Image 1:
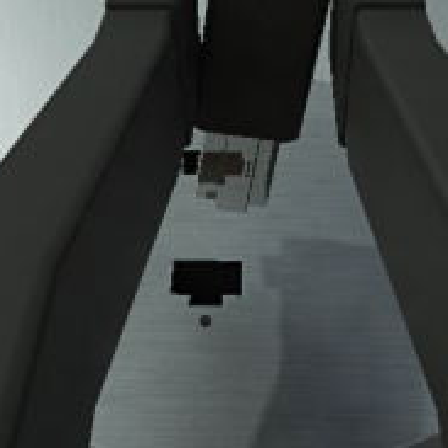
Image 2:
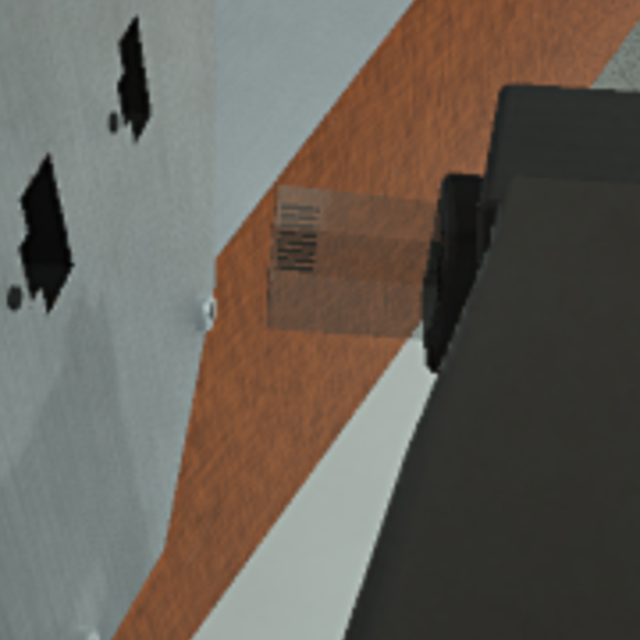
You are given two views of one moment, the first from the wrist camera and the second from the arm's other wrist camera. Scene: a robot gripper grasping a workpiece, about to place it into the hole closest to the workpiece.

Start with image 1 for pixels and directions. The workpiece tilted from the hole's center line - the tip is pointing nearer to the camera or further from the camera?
Nearer
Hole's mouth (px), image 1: (207, 277)
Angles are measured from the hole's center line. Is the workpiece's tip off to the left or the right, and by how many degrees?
The left, 7°
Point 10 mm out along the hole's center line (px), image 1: (207, 239)
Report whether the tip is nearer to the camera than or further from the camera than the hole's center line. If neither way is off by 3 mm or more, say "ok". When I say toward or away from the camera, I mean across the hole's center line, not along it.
Further
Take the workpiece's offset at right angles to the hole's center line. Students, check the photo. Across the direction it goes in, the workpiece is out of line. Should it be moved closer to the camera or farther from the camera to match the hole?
Closer
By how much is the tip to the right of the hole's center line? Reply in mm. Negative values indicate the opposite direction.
4
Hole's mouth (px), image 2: (48, 234)
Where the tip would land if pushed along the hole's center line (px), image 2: (69, 243)
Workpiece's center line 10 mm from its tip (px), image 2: (381, 267)
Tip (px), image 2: (270, 257)
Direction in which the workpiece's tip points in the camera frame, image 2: [-0.96, -0.08, -0.27]
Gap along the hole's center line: 18 mm
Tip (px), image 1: (231, 189)
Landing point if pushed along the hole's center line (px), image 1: (228, 260)
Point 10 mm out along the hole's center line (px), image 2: (168, 243)
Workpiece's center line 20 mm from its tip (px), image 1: (250, 88)
